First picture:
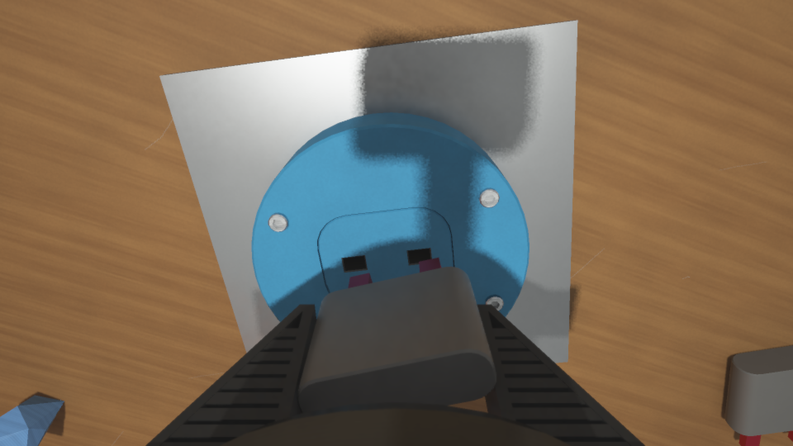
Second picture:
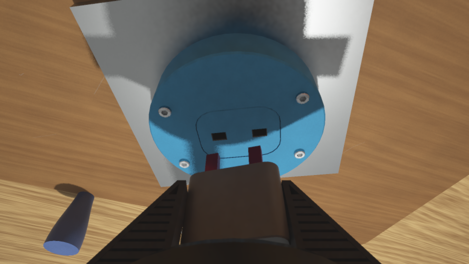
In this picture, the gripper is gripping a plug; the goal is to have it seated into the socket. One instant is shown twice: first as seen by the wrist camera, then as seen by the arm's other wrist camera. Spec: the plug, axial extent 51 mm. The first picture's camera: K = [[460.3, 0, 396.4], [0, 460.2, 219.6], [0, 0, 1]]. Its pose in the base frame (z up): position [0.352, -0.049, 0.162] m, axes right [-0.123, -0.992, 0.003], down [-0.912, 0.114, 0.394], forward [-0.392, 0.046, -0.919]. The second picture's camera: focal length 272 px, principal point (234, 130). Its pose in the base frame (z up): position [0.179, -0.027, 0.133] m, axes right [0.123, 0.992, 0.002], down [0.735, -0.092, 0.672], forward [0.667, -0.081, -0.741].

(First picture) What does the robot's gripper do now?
Turn the plug 7 degrees clockwise, as seen from its tail end. Move the plug 3 mm left and 2 mm away from the camera. Then push it straight in.

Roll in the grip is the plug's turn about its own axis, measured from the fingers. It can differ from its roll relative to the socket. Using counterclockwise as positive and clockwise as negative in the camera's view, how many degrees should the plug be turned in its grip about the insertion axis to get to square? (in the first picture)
-14°

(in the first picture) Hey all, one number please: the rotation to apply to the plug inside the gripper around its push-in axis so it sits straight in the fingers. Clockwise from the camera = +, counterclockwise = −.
14°
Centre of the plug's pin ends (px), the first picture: (395, 271)
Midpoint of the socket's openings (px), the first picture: (386, 260)
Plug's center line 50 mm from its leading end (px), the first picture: (395, 389)
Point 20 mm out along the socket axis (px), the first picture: (385, 292)
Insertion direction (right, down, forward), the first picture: [0.00, -0.39, 0.92]
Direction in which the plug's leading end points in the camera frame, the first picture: [0.00, -0.39, 0.92]
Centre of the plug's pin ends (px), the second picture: (233, 152)
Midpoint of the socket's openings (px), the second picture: (239, 134)
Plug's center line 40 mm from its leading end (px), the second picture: (233, 224)
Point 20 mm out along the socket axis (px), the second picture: (239, 162)
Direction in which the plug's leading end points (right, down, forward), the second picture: [0.00, -0.67, 0.74]
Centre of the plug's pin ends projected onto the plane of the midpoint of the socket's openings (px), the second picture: (233, 137)
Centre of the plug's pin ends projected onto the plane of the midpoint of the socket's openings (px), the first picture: (395, 255)

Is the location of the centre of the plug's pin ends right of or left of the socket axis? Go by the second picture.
Left

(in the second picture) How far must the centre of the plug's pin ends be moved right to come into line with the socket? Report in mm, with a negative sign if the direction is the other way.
+3
